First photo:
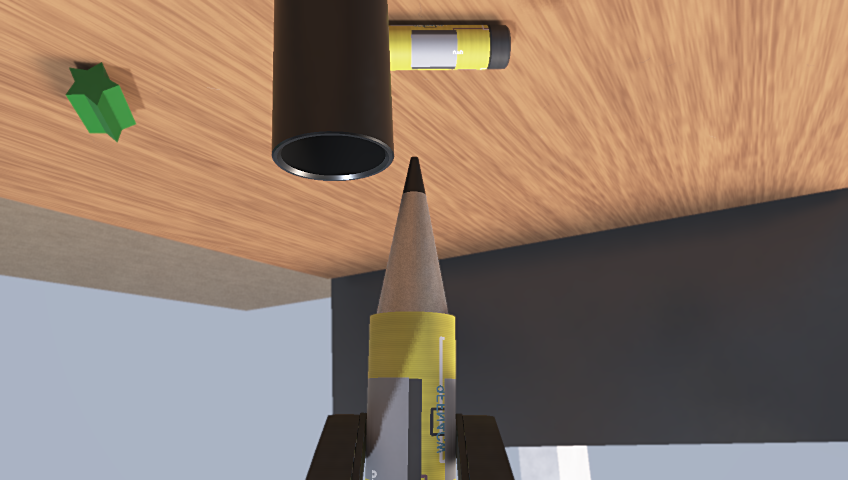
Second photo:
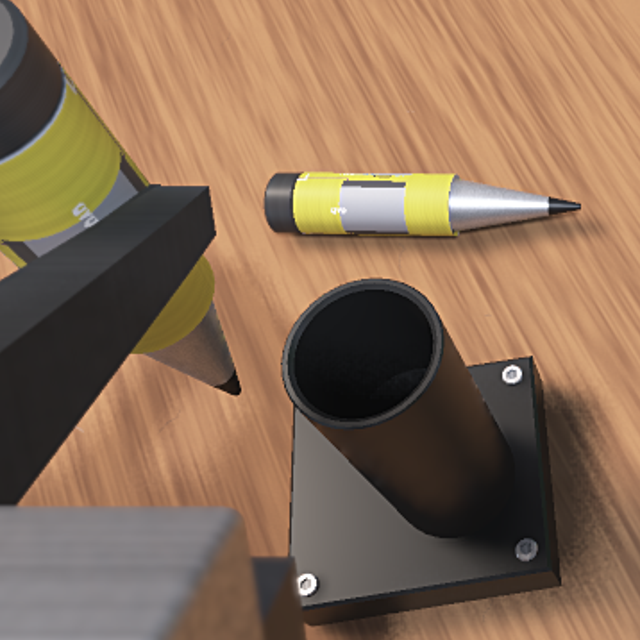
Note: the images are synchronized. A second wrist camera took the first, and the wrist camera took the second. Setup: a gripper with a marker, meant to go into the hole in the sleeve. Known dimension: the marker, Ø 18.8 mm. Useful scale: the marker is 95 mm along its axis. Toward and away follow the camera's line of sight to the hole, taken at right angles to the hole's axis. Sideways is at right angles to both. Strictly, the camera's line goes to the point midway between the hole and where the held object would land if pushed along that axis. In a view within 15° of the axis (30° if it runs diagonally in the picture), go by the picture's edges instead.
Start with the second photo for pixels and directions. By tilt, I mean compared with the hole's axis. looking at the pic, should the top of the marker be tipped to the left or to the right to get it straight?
left
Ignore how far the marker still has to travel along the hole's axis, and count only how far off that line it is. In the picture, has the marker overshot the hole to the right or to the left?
It has overshot to the left.
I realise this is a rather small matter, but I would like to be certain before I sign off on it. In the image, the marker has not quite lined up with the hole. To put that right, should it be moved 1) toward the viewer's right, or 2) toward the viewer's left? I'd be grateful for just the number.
1
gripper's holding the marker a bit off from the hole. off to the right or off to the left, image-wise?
to the left
